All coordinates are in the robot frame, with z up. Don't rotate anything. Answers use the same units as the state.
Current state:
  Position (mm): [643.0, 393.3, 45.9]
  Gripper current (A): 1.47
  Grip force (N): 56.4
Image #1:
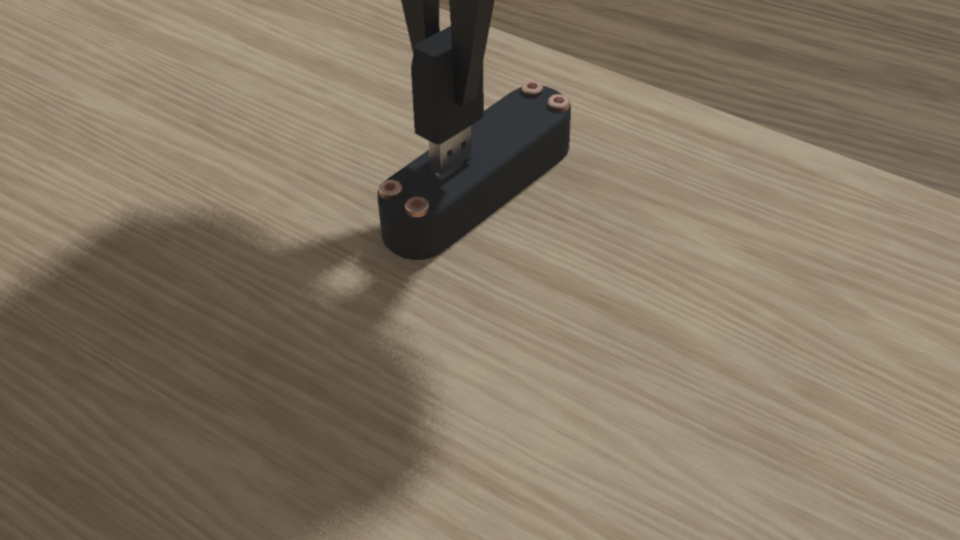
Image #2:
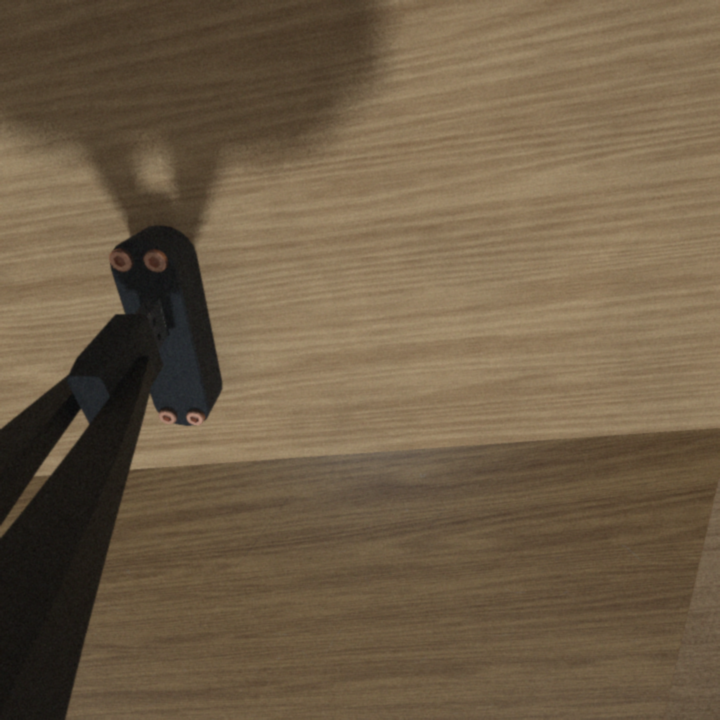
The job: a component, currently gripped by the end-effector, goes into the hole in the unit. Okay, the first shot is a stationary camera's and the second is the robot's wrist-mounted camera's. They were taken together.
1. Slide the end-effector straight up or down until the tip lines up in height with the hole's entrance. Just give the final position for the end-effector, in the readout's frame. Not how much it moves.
[643.0, 393.3, 45.2]
